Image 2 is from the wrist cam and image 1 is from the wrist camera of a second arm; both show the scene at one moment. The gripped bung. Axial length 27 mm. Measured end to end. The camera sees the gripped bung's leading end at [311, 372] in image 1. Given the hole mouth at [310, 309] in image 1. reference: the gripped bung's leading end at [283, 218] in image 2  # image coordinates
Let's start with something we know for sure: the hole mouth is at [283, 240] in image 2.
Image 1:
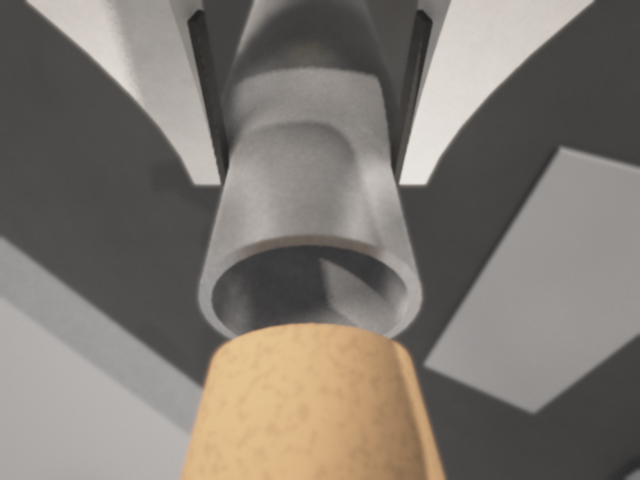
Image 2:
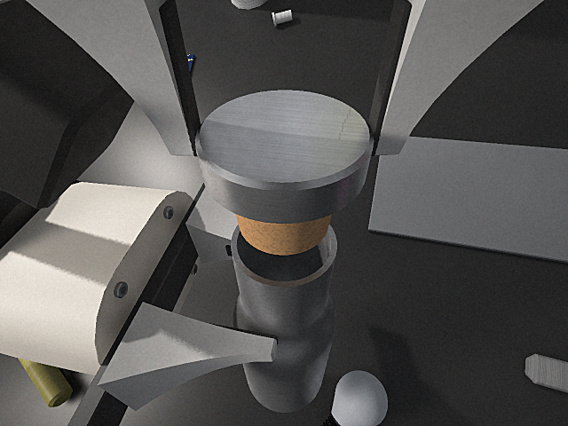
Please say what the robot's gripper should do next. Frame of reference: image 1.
It's lined up and straight, so guide it straight in.
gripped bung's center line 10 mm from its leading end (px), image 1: [312, 467]
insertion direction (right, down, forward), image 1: [0.00, -0.74, 0.67]
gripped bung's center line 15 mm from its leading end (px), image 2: [283, 175]
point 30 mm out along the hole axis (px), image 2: [283, 154]
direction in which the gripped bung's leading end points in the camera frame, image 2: [0.02, 0.69, 0.72]
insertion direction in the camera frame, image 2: [0.02, 0.69, 0.73]
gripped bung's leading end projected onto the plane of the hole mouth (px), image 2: [283, 240]
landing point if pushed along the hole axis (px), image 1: [311, 309]
